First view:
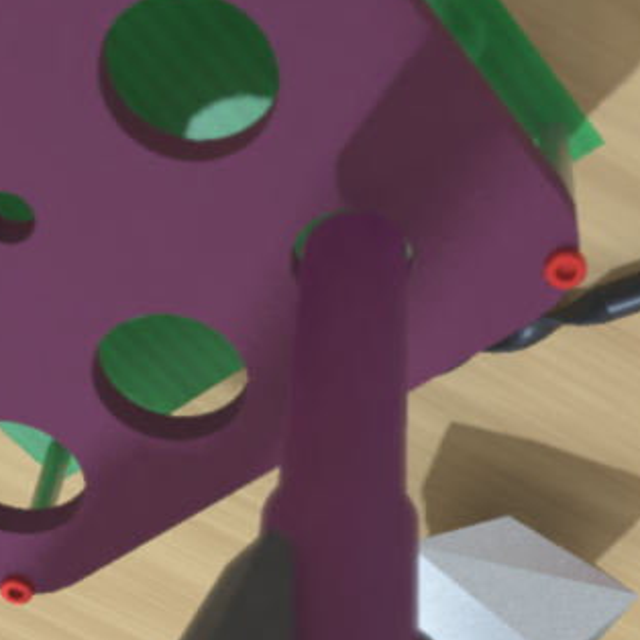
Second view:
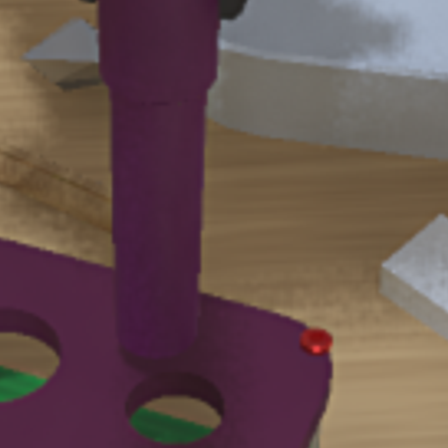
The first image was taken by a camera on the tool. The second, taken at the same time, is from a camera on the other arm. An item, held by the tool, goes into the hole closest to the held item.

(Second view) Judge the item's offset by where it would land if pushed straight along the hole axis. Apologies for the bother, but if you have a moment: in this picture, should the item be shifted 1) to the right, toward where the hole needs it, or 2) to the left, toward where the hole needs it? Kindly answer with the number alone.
1

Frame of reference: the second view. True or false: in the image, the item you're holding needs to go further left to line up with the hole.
False

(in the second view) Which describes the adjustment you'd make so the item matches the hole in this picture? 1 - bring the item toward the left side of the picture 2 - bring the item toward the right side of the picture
2

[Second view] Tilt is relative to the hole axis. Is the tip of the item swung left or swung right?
It's swung left.

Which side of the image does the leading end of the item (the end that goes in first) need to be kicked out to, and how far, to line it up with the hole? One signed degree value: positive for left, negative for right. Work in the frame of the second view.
-1.6°

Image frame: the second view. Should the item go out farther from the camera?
No
